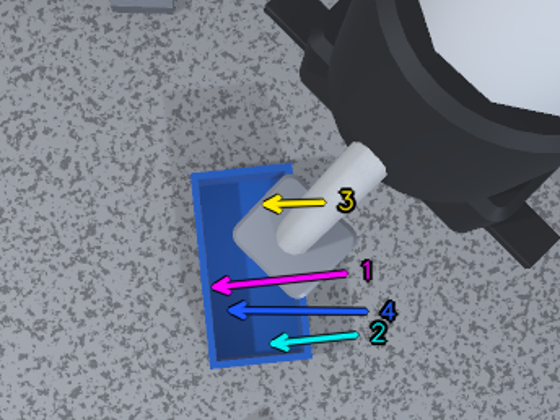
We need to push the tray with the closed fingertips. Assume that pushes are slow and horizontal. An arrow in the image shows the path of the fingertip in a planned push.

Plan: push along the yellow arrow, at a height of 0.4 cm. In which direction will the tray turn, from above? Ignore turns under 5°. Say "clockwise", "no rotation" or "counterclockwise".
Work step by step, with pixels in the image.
The push goes from (322, 202) to (265, 204).
In the image, it goes mostly left.
The center of mass is at (250, 267).
The push's line passes above the center of mass.
Pushing left, above the center of mass, turns it counterclockwise.
Answer: counterclockwise
